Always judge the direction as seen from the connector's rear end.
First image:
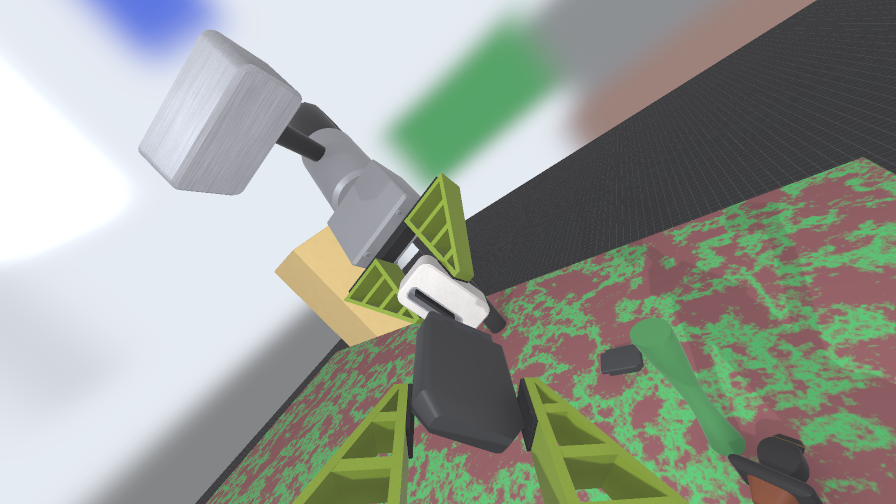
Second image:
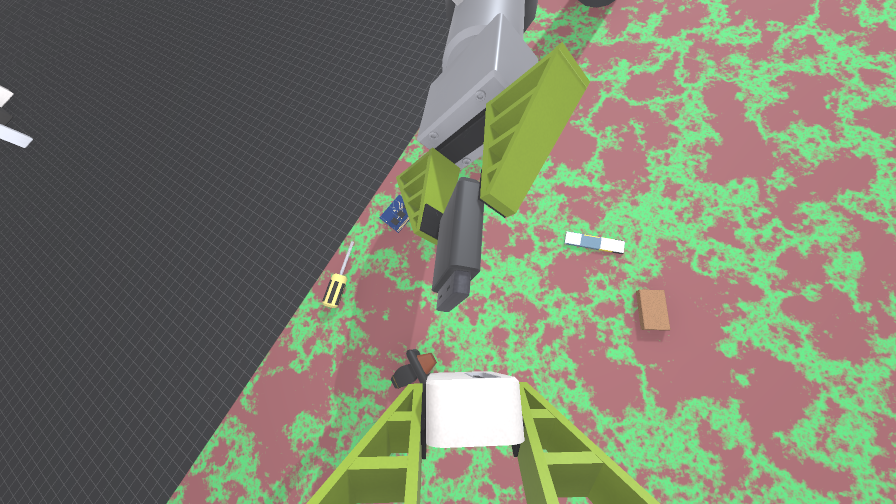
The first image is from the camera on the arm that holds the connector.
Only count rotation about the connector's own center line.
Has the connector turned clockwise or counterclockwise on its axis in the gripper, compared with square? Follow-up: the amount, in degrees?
Clockwise, 28°
